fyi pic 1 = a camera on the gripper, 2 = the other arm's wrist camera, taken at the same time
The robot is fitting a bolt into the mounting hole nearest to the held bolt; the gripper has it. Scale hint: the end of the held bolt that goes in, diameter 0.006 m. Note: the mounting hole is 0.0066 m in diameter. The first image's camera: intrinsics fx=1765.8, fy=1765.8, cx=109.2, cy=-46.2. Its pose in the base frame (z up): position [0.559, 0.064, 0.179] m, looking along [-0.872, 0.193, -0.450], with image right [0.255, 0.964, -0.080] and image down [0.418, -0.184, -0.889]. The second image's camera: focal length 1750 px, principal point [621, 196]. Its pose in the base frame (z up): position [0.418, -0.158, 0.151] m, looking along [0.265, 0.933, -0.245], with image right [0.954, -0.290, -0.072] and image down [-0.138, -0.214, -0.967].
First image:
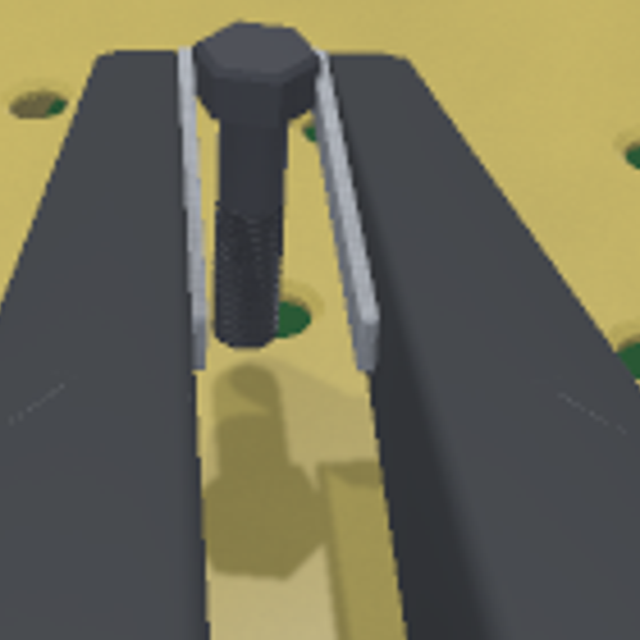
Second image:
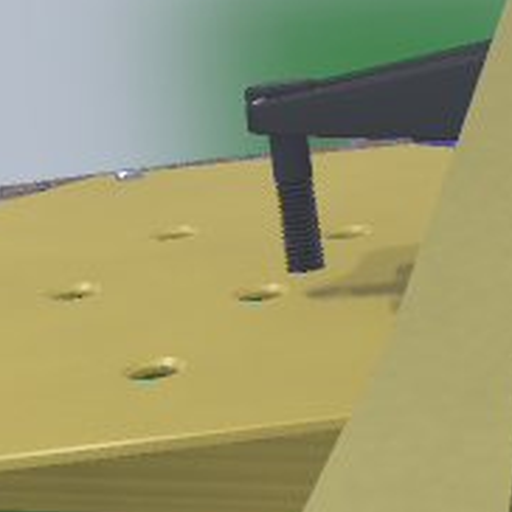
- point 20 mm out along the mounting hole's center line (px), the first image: [267, 125]
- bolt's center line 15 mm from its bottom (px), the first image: [251, 185]
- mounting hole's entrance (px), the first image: [276, 308]
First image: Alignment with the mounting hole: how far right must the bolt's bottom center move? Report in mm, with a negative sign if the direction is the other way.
2.9
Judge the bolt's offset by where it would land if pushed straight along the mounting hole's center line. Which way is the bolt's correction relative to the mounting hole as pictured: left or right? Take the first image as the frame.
Right
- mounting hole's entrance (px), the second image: [260, 292]
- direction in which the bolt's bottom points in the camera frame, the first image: [0.00, 0.91, 0.43]
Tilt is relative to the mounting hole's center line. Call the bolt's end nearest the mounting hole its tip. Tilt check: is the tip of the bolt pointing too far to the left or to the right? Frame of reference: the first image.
left
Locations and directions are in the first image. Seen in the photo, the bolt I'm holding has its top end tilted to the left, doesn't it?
No
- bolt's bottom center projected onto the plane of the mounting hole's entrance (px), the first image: [246, 366]
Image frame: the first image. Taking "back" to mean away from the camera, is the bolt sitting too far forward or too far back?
too far forward
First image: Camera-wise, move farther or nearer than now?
Farther
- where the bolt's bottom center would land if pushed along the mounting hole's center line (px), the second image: [309, 294]
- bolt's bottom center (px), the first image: [244, 330]
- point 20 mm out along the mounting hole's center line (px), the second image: [243, 164]
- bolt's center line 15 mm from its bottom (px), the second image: [292, 170]
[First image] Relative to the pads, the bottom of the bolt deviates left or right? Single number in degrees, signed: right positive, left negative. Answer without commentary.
0
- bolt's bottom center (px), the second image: [306, 268]
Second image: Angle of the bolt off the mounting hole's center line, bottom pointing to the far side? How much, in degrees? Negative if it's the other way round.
-5
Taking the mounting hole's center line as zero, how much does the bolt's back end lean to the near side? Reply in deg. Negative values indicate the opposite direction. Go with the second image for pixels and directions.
-5
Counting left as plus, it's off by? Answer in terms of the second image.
-7.2 mm
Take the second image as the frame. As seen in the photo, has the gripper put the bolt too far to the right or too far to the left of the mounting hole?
It has put it too far to the right.
